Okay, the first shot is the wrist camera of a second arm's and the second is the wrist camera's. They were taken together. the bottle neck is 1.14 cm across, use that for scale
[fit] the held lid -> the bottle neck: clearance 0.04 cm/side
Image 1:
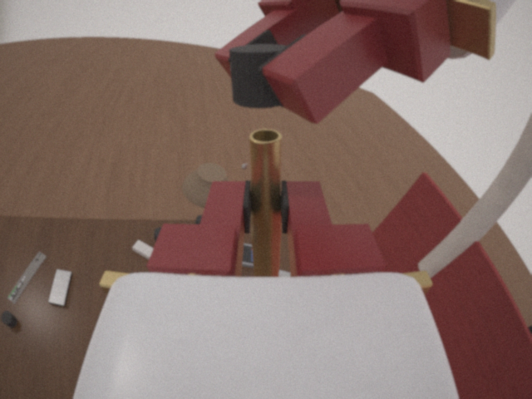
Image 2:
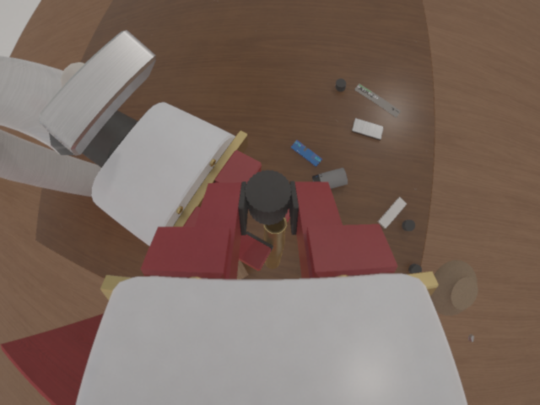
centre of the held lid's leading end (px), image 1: [261, 98]
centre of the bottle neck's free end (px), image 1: [265, 135]
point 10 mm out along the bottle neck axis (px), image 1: [265, 109]
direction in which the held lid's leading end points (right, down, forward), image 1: [0.02, 0.75, 0.66]
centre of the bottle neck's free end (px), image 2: [275, 222]
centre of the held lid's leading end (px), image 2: [268, 205]
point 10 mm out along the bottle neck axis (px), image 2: [275, 216]
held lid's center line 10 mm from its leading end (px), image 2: [268, 196]
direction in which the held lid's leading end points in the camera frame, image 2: [0.00, 0.37, 0.93]
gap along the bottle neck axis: 15 mm
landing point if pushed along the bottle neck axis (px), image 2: [268, 216]
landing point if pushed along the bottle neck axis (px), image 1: [262, 141]
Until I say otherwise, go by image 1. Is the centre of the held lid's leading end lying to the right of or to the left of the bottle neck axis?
left
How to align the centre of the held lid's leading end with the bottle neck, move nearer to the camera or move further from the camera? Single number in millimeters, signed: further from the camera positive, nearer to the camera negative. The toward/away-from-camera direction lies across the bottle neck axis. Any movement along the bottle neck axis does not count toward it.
4
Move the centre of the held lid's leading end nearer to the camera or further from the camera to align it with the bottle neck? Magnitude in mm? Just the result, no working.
further, 4 mm
